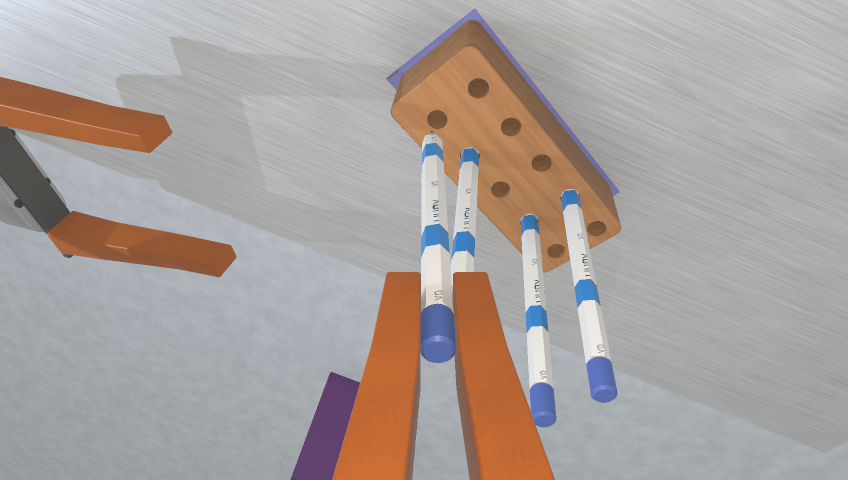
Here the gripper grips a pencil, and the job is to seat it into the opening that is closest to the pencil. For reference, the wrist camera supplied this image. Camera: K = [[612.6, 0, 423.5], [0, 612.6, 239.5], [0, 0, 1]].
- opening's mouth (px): (437, 119)
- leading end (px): (431, 131)
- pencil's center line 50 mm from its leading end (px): (433, 178)
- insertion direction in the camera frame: [0.09, -0.60, 0.79]
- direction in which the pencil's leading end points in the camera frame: [0.00, -0.52, 0.85]
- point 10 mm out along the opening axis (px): (435, 129)
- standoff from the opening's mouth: 13.5 mm
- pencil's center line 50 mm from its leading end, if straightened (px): (421, 190)
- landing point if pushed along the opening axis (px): (434, 118)

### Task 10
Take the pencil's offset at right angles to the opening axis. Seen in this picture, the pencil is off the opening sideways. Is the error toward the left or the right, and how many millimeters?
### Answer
Toward the left, 1.6 mm

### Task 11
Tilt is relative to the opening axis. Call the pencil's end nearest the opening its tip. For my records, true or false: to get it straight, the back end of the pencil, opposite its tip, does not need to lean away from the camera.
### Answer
False

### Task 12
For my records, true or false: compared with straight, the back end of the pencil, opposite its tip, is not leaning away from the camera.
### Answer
True
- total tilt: 8 degrees
